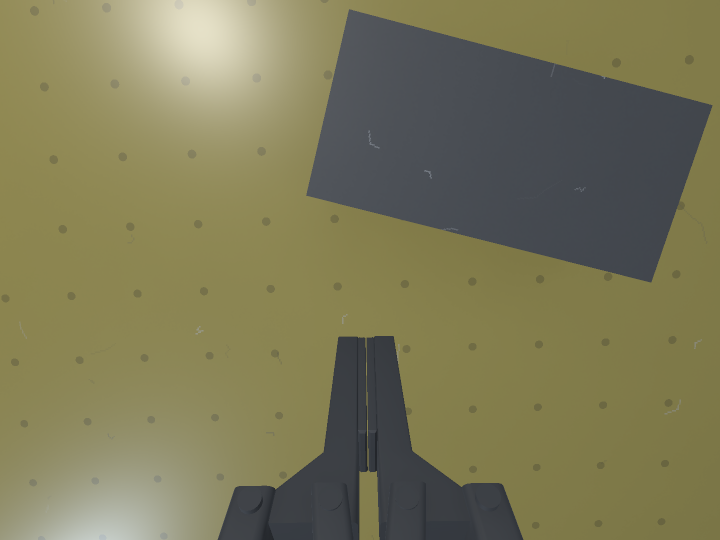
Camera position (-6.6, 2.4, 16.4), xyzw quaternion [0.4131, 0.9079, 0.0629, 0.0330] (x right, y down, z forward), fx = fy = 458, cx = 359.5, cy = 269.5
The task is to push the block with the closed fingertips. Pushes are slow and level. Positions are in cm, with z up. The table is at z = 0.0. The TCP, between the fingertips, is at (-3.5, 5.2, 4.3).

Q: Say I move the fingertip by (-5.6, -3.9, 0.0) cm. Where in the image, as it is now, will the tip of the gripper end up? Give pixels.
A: (397, 101)

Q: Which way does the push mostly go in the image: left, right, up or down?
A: up

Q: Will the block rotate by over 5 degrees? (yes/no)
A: yes
